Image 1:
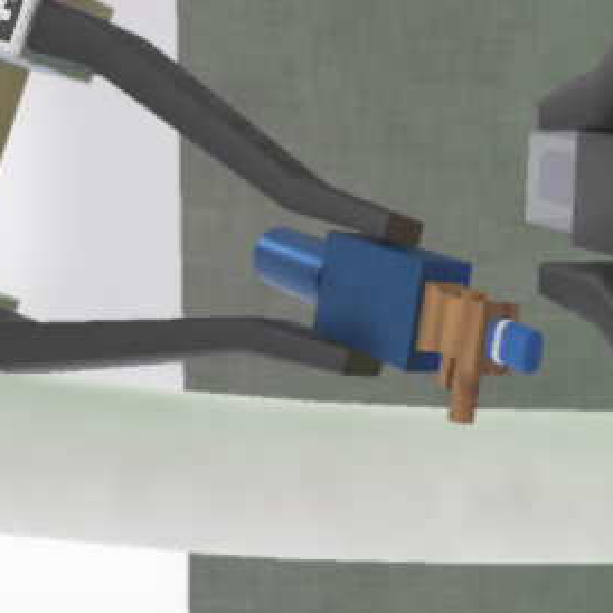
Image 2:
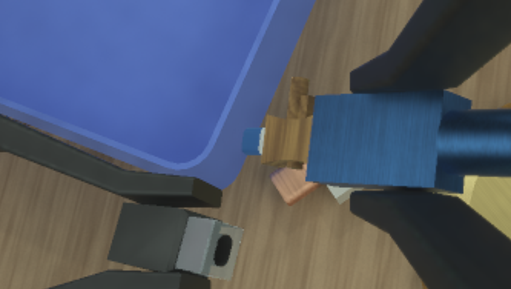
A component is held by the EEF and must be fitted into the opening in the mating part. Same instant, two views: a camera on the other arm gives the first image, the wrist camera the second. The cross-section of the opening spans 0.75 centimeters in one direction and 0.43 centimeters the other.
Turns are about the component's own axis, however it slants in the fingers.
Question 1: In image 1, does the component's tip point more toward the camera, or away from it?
toward

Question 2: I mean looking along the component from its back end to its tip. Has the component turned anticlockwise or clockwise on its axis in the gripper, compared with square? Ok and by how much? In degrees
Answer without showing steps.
clockwise, 10 deg
